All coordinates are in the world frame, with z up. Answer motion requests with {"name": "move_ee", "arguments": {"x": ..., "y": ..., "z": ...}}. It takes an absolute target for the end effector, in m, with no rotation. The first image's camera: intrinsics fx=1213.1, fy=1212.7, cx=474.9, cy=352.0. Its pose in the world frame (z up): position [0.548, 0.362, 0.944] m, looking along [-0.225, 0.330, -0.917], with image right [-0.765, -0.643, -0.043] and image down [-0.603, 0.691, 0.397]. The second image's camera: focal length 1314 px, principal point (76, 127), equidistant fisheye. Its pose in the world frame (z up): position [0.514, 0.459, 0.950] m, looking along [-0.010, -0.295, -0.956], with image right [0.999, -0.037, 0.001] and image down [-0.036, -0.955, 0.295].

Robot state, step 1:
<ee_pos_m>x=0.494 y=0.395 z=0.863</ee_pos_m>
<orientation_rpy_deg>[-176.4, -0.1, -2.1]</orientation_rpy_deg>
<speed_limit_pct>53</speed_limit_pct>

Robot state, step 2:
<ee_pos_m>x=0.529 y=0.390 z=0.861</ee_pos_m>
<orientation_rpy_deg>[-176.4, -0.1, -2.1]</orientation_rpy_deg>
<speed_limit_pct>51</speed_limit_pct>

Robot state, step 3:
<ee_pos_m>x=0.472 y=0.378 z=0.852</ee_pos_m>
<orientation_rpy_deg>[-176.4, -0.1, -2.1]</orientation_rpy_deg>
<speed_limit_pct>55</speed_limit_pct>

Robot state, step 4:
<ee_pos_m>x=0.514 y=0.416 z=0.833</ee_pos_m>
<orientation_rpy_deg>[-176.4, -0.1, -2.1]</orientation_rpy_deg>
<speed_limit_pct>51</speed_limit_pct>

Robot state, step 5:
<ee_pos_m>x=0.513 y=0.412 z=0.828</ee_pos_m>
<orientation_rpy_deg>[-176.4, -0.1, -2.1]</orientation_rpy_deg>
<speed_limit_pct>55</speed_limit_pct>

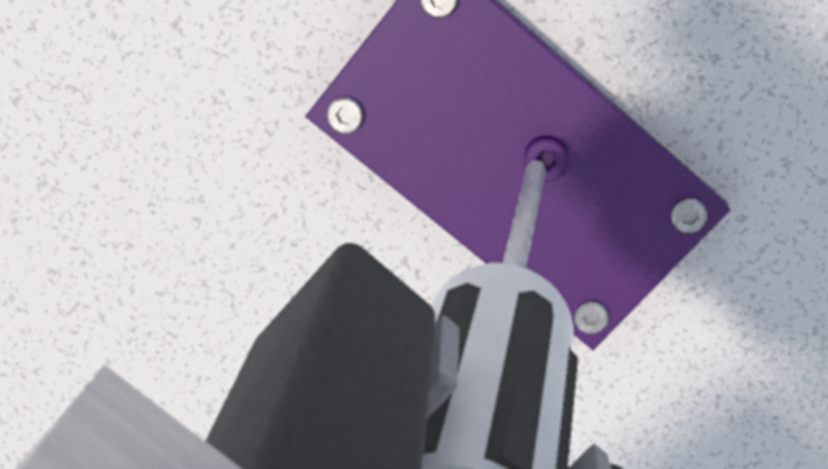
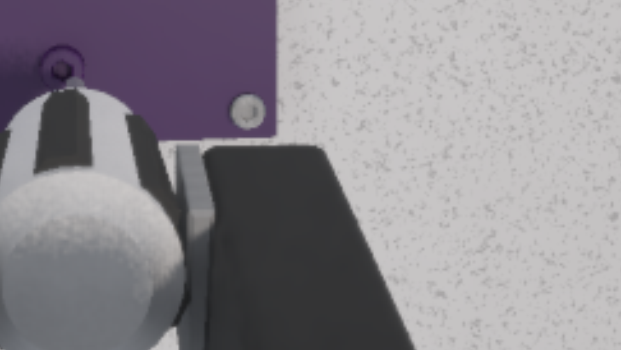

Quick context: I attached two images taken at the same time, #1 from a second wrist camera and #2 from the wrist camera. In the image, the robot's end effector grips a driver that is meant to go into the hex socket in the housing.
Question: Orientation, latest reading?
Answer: [-176.4, -0.1, -2.1]
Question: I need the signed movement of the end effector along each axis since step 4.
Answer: x=-0.001 y=-0.004 z=-0.005
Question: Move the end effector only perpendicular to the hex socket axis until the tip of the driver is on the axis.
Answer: {"name": "move_ee", "arguments": {"x": 0.511, "y": 0.412, "z": 0.828}}
